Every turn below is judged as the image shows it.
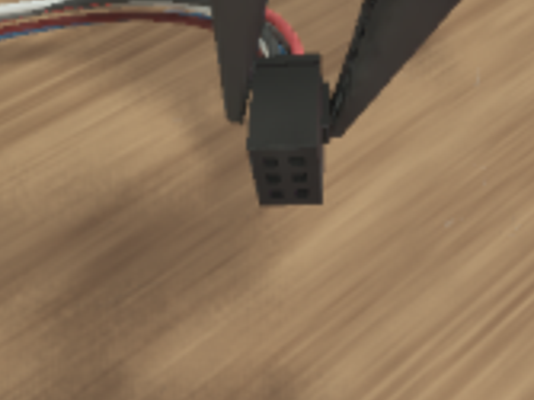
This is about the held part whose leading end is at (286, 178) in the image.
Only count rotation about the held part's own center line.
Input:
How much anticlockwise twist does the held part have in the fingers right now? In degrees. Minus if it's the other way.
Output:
16
